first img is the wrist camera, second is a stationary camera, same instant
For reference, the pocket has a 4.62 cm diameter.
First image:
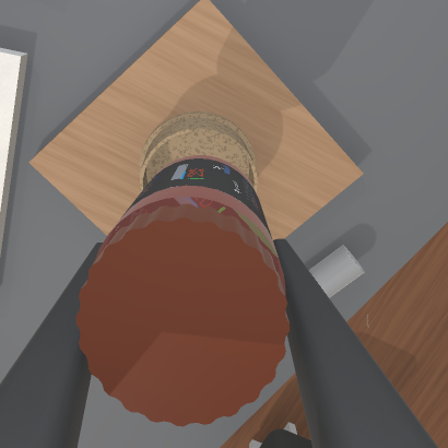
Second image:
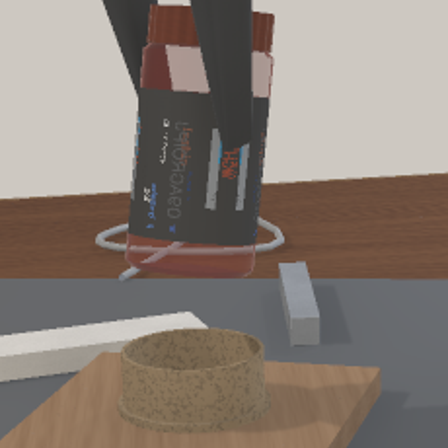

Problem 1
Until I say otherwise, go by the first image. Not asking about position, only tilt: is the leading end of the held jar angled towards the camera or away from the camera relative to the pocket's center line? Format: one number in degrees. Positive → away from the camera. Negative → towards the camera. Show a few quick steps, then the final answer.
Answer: Leading end at [200, 213]
50 mm back along its center line: [192, 260]
If it were straight, that would be at [205, 293]
The difference has a component of 32.2 px towards the camera
At about 3.39 px/mm, that's 32.2 / 3.39 = 9.5 mm
Its rear end leans asin(9.5 / 50) = 11° that way, so its leading end points away from the camera
=> 11
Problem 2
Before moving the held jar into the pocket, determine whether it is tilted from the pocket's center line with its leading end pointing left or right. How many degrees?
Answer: right, 3°
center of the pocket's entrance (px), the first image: [198, 185]
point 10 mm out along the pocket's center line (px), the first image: [199, 194]
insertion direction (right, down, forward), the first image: [-0.02, -0.25, 0.97]
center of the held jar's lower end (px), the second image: [188, 270]
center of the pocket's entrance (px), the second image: [192, 348]
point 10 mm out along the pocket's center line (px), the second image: [190, 320]
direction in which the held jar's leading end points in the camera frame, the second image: [-0.08, 0.98, 0.18]
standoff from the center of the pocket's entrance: 27.8 mm
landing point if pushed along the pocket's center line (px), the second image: [192, 348]
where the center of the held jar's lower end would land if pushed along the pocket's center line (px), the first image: [198, 185]
